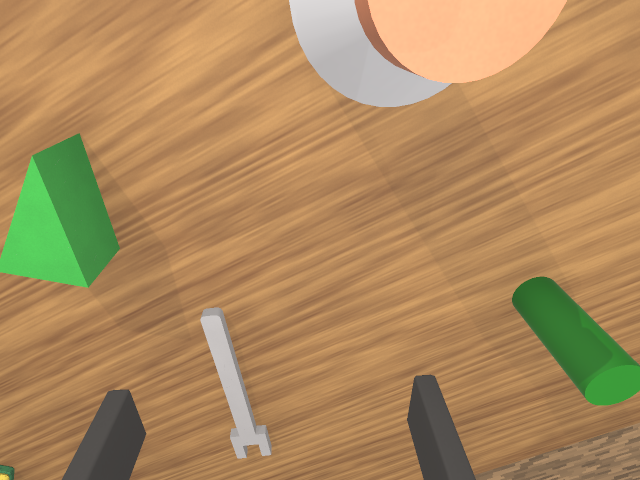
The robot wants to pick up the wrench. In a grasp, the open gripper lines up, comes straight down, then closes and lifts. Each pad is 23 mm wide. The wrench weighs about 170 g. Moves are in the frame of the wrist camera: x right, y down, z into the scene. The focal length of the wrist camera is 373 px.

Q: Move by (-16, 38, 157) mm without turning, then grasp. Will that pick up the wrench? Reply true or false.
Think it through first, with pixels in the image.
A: Open fingertips: (219, 364) and (338, 358)
Their height above the table: 5 mm
Way in: a finger hits the wrench at (215, 357).
Answer: false

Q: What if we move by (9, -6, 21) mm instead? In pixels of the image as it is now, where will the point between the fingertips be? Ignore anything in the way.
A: (306, 362)

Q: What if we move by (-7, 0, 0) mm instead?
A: (256, 402)

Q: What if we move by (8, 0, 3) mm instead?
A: (301, 399)

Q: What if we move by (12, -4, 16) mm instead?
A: (313, 373)
